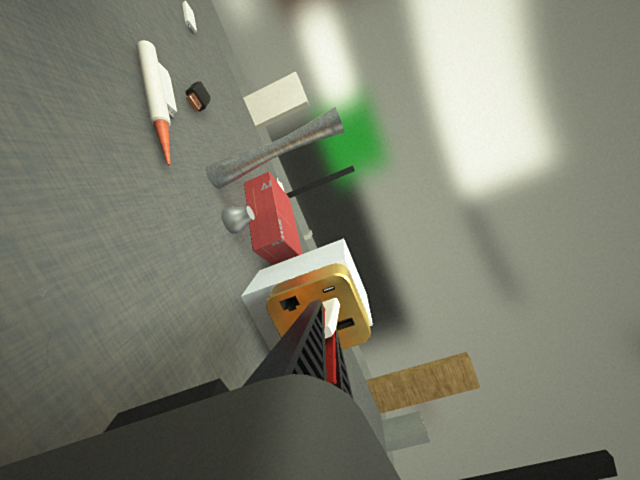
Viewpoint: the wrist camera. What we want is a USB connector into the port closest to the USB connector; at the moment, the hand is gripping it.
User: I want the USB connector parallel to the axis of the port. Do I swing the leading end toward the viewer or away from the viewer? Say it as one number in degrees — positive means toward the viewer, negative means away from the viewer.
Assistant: 10
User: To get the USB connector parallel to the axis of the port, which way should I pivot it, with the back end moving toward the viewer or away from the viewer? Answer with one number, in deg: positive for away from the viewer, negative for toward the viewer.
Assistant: 10
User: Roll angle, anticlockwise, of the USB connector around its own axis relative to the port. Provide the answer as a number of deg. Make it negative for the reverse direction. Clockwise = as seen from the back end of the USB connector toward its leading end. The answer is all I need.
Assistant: 2
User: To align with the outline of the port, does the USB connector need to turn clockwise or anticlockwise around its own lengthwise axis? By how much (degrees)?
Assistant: 2° clockwise
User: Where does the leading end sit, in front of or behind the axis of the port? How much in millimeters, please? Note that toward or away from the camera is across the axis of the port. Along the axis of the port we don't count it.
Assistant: 1.0 mm behind
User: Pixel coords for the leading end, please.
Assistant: [328, 301]
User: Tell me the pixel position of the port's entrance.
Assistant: [328, 289]
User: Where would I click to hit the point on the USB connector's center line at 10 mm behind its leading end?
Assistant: [326, 307]
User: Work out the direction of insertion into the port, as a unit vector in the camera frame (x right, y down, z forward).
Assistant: [0.06, -0.28, 0.96]
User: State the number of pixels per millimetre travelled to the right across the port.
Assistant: 1.5
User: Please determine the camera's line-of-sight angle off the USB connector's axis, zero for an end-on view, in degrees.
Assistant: 19
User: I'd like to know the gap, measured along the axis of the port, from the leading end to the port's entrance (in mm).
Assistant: 14.0
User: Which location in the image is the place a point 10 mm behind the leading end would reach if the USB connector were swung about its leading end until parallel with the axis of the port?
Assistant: [328, 310]
